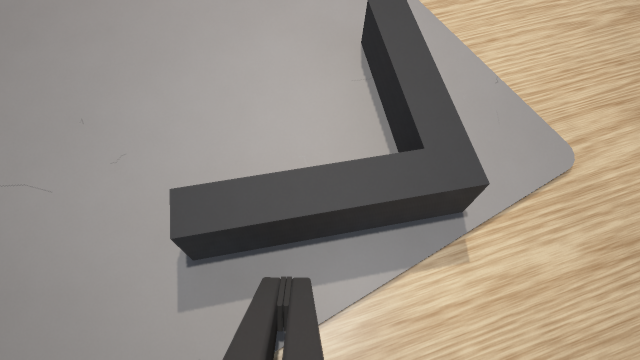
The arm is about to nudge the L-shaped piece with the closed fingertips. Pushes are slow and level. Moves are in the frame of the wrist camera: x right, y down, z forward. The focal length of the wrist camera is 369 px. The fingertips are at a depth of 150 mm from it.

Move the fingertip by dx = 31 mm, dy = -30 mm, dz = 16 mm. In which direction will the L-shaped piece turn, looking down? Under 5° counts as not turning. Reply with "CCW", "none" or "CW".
none

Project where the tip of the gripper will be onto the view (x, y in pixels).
(359, 210)
